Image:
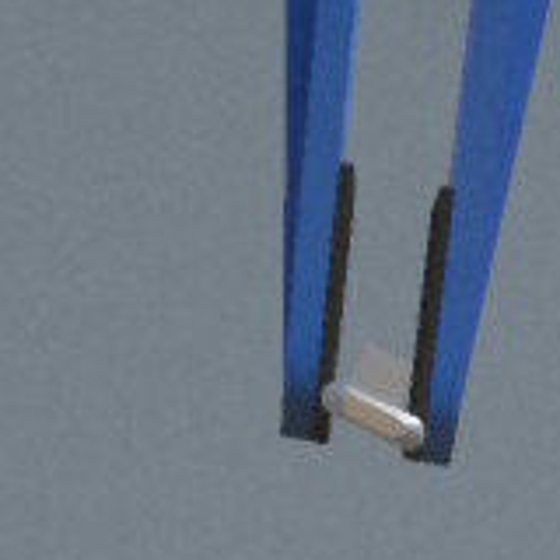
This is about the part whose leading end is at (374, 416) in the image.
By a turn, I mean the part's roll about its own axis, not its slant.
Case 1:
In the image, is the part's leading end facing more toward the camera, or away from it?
Toward
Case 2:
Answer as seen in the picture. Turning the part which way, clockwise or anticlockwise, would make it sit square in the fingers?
Anticlockwise
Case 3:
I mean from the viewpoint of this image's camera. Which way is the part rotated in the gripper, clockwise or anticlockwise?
Clockwise
